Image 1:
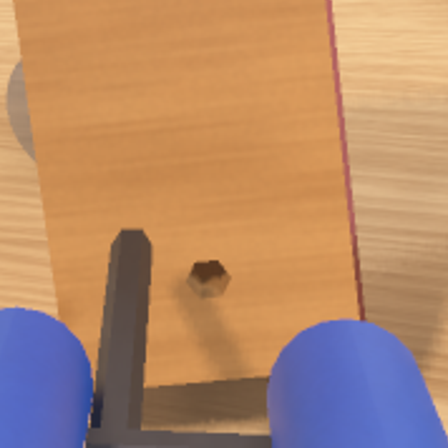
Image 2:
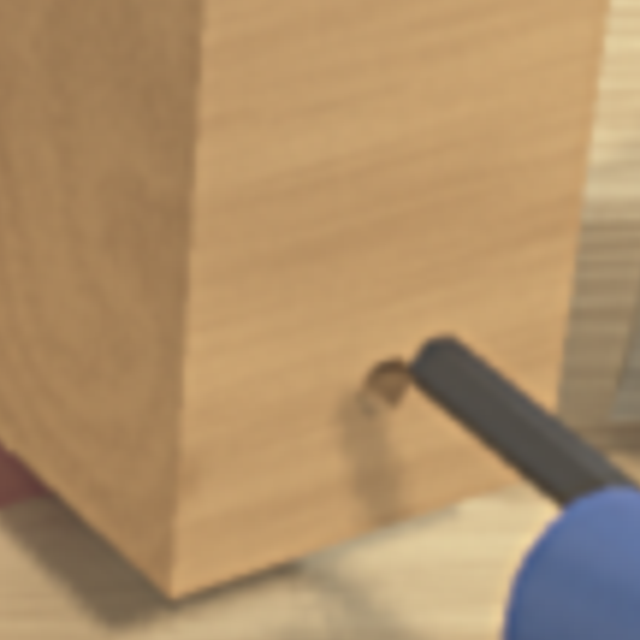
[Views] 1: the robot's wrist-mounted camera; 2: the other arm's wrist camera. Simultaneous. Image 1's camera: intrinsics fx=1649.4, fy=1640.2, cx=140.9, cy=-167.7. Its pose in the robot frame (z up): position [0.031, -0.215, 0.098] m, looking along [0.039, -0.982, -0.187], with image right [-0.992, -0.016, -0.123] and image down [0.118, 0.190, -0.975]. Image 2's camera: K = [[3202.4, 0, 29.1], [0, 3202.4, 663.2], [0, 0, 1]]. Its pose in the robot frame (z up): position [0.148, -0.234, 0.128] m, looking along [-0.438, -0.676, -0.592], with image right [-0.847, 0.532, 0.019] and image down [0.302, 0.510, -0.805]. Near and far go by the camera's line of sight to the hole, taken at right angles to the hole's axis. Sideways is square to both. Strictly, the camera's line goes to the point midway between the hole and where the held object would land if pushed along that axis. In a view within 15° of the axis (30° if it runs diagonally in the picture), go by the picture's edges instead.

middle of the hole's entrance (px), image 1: (208, 279)
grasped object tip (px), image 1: (132, 244)
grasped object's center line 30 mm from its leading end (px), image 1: (114, 437)
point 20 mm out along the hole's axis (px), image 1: (208, 385)
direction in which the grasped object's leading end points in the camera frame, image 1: [0.04, -0.23, 0.97]
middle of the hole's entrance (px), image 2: (384, 387)
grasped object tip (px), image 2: (431, 358)
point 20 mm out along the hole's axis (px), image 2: (585, 544)
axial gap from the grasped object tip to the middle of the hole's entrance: 1.13 cm
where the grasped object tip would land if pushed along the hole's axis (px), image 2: (318, 273)
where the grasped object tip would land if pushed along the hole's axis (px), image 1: (137, 194)
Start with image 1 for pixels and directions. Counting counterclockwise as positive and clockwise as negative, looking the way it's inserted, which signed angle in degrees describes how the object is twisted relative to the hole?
-8°
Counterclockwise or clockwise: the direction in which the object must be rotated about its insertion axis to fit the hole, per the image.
counterclockwise
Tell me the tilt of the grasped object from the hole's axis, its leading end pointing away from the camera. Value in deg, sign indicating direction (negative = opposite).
-2
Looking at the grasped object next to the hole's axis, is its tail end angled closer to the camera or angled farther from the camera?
farther
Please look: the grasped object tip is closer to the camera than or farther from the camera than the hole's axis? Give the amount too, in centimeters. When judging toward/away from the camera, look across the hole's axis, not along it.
closer, 0.86 cm
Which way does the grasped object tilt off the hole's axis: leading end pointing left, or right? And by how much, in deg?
0°
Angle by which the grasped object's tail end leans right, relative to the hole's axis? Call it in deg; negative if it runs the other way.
0
